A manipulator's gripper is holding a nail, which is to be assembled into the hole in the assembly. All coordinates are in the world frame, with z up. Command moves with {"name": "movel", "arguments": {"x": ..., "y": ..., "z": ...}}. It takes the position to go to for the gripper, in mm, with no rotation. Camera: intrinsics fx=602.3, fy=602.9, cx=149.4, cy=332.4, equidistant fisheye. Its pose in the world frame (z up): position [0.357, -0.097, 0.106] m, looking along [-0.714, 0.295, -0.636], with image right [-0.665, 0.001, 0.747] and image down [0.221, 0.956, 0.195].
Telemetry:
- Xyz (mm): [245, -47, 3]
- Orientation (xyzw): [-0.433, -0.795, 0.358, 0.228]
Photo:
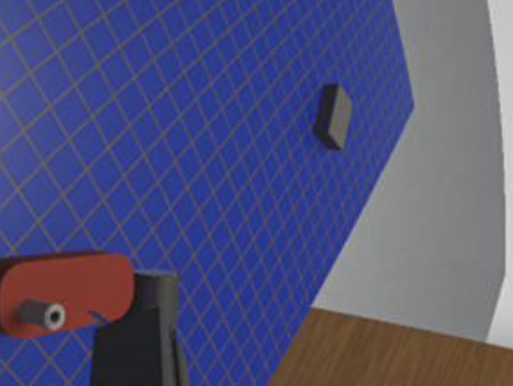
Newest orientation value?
[-0.433, -0.795, 0.358, 0.228]
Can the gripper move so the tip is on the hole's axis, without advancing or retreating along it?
{"name": "movel", "arguments": {"x": 249, "y": -44, "z": 3}}
